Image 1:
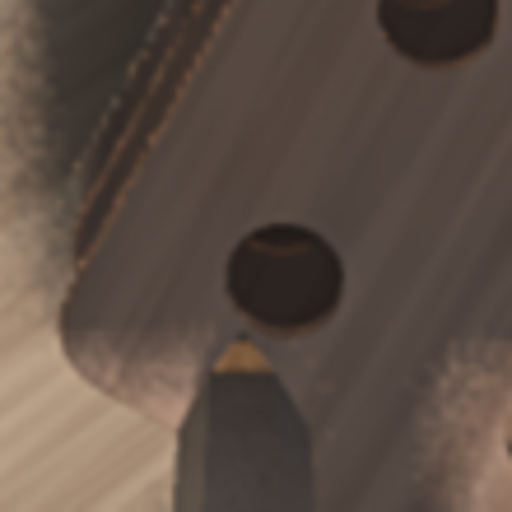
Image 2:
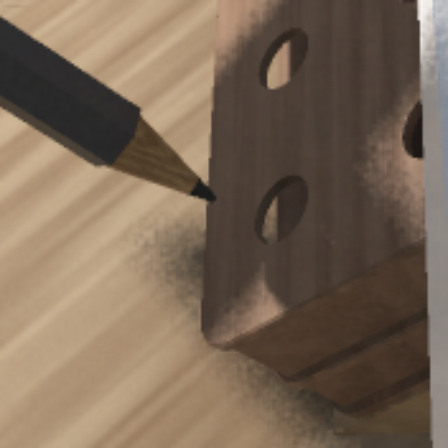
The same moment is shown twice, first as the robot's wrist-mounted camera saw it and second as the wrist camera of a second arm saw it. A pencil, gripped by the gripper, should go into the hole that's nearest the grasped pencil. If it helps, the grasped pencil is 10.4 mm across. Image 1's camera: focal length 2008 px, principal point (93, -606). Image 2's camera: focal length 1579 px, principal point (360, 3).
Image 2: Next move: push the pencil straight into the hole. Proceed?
No. Swing the pencil's rear end 2 deg toward the bottom of the picture and 8 deg to the near side, pivoting on its leading end. Move the pencil 0.0037 m toward the top of the picture and 0.0012 m to the near side. Then guide it straight in.
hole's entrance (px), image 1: (284, 281)
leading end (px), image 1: (243, 339)
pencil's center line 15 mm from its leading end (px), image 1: (243, 414)
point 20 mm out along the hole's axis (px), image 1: (290, 406)
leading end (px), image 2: (214, 199)
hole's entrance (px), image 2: (281, 209)
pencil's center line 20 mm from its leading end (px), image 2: (104, 128)
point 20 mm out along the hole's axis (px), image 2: (180, 149)
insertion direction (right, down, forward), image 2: [0.68, 0.49, 0.55]
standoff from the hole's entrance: 0.0102 m
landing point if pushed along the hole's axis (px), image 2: (264, 228)
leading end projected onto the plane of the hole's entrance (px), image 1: (242, 279)

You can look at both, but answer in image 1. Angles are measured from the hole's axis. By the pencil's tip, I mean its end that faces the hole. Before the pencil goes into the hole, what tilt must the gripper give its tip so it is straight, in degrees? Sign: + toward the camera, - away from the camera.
+8°

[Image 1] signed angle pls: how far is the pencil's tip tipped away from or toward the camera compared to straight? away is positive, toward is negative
+8°
